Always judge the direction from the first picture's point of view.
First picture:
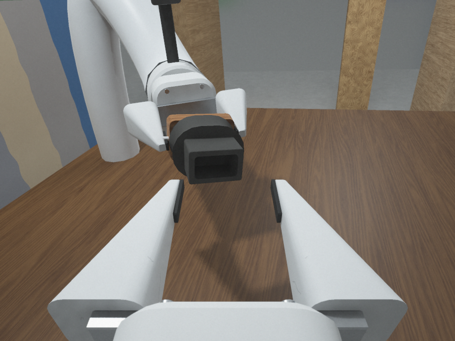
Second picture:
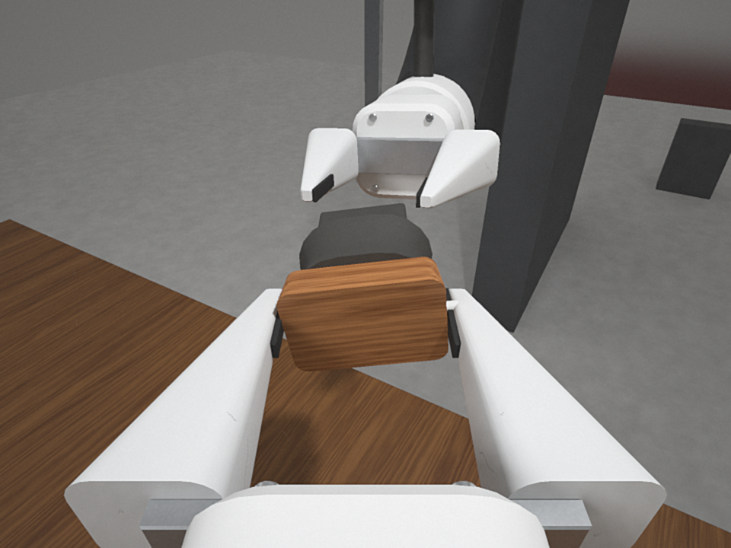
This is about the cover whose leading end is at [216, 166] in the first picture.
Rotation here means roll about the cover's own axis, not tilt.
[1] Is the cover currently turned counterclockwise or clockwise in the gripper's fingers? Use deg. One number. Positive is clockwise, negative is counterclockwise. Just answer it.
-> 8
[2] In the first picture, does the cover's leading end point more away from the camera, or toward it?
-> Toward
